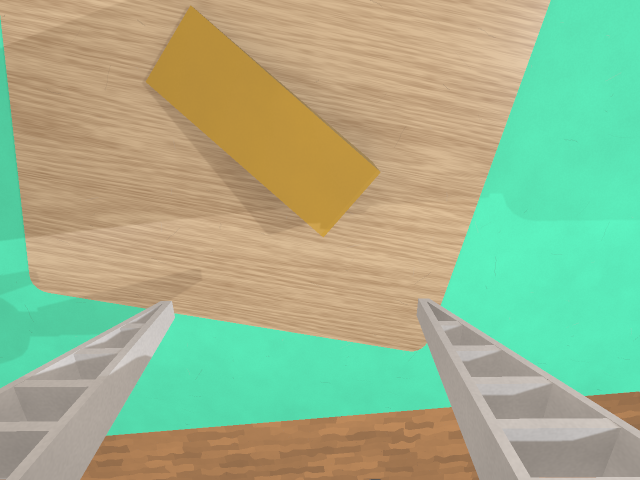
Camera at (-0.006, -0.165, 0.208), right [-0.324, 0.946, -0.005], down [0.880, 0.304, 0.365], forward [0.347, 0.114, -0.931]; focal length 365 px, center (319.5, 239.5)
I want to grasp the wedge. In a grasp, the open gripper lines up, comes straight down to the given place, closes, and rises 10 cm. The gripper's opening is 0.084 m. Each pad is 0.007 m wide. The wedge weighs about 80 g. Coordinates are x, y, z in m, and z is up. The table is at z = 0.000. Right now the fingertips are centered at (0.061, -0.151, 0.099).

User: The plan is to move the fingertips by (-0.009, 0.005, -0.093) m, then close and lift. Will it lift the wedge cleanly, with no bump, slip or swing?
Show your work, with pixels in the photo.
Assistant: Open fingertips: (246, 211) and (392, 209)
Their height above the table: 0.006 m
Way in: clear.
The fingers overlap it by 0.025 m from their tips.
They meet a corner or a slope.
That's too steep for friction to hold.
Answer: No
